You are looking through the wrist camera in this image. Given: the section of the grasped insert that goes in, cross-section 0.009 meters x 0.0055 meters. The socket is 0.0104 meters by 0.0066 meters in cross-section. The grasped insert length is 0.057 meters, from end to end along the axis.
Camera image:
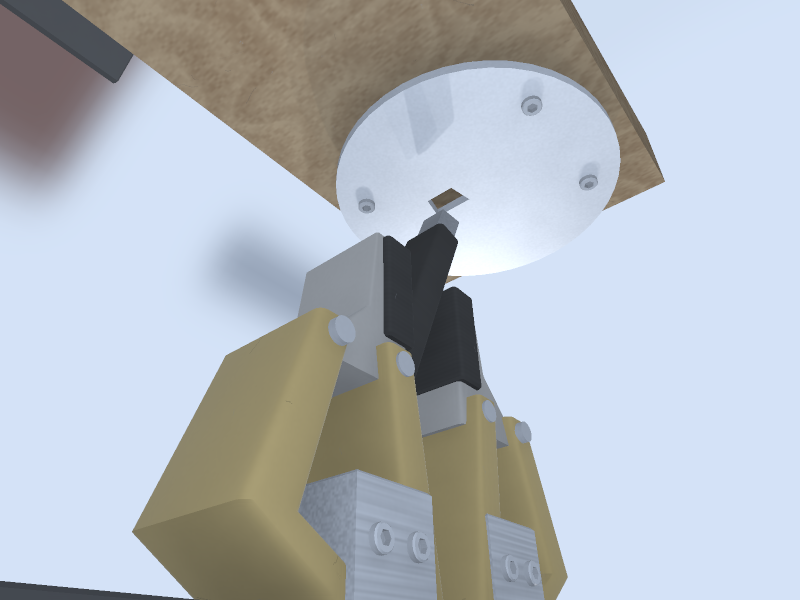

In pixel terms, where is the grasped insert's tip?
x=440, y=221
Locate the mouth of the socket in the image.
x=446, y=201
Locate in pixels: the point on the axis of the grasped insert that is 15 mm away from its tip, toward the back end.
x=426, y=256
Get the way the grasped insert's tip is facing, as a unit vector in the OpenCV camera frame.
[0.27, -0.68, 0.69]
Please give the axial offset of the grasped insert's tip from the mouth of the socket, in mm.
6.2
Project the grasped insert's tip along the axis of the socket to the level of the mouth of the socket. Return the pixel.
x=439, y=204
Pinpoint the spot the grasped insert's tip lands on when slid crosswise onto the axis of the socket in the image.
x=447, y=218
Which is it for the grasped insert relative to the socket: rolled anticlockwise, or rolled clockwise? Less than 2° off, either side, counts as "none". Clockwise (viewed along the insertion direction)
Anticlockwise
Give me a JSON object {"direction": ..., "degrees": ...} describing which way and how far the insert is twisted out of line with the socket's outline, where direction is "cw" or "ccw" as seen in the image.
{"direction": "ccw", "degrees": 5}
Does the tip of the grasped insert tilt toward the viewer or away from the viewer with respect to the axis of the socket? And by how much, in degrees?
13° away
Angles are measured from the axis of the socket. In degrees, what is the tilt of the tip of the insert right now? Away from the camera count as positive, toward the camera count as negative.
+13°
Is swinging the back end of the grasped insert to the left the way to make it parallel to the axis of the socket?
No
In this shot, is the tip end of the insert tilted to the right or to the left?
It's tilted to the right.
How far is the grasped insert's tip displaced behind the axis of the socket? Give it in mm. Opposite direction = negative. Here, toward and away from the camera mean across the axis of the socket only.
+1.0
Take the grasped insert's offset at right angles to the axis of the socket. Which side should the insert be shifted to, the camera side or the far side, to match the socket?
The camera side, 1.0 mm.
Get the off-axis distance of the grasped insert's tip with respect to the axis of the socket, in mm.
2.3
